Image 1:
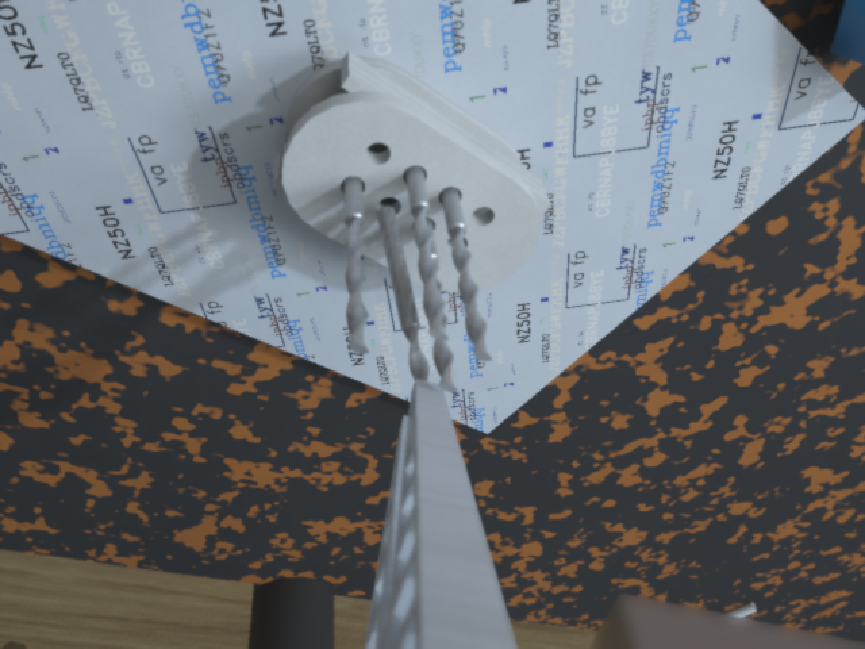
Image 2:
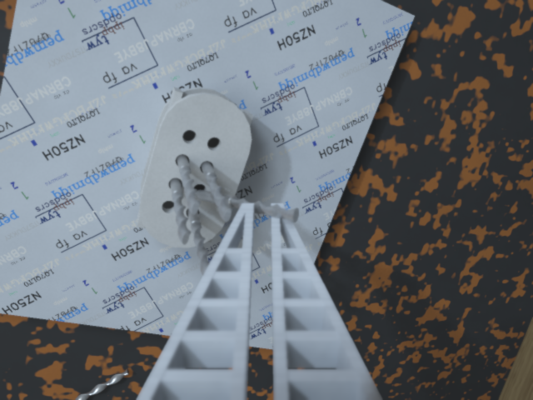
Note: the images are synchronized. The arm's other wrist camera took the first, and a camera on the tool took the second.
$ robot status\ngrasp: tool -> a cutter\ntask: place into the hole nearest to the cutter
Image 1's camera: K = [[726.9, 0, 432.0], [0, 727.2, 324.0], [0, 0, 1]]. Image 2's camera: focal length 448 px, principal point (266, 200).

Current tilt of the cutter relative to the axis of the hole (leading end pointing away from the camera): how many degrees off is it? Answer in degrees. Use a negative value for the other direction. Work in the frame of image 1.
-21
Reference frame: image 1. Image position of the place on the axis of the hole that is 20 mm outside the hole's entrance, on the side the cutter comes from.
(394, 262)
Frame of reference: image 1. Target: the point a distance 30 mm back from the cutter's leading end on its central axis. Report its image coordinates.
(411, 328)
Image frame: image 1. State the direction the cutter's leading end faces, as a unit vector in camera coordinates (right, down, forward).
[-0.21, -0.89, 0.41]
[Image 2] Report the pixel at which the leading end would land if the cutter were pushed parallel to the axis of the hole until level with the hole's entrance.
(199, 193)
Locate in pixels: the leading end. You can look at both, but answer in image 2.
(199, 194)
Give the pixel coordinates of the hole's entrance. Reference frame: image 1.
(389, 207)
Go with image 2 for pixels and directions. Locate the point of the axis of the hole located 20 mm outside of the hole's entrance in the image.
(205, 208)
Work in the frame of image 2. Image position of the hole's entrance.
(199, 190)
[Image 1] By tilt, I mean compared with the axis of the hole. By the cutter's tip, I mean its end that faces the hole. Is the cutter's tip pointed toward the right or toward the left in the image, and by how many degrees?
Toward the left, 6°
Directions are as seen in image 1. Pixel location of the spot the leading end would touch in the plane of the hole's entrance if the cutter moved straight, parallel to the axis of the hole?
(384, 205)
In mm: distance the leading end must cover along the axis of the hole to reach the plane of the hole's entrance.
2 mm
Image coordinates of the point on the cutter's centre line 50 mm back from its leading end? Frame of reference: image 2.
(263, 208)
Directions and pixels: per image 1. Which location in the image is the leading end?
(385, 210)
